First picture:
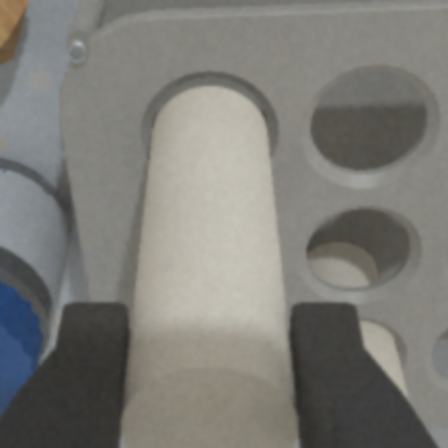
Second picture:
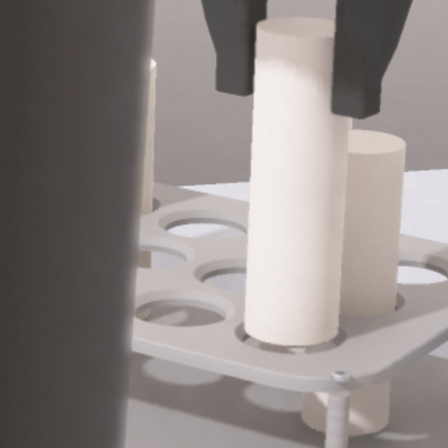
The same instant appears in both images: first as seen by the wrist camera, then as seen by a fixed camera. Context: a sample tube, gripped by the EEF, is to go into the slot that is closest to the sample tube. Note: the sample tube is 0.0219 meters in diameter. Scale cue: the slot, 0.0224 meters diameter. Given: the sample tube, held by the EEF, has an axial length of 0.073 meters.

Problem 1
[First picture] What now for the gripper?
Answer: It's lined up and straight, so guide it straight in.
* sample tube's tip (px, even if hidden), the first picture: (209, 136)
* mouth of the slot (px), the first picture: (209, 135)
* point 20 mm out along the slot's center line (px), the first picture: (209, 192)
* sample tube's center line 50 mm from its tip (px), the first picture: (209, 307)
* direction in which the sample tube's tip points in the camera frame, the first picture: [0.00, -0.62, 0.79]
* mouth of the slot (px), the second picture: (290, 333)
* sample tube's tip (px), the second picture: (291, 333)
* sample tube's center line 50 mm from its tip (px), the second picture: (300, 126)
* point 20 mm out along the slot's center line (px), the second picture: (294, 252)
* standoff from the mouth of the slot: 0.2 mm
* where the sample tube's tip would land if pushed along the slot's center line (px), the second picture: (290, 333)
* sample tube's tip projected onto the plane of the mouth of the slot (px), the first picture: (209, 136)

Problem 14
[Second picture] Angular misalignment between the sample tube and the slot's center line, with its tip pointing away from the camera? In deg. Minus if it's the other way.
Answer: 0

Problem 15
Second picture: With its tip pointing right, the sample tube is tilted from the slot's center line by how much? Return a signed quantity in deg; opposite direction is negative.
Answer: 0
